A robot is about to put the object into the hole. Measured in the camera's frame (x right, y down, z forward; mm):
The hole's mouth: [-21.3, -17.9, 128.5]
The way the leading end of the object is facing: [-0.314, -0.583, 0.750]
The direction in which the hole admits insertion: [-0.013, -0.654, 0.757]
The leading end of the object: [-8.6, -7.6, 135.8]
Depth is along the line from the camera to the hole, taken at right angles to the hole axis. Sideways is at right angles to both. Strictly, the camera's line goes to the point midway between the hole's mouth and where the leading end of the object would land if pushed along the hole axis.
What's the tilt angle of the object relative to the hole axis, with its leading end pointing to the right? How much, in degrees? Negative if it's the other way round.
-17
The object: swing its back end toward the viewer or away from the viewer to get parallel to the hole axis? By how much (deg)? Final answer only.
away, 6°
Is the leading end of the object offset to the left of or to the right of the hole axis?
right
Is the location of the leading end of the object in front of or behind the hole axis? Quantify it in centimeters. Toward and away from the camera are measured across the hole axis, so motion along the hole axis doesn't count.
behind, 1.02 cm
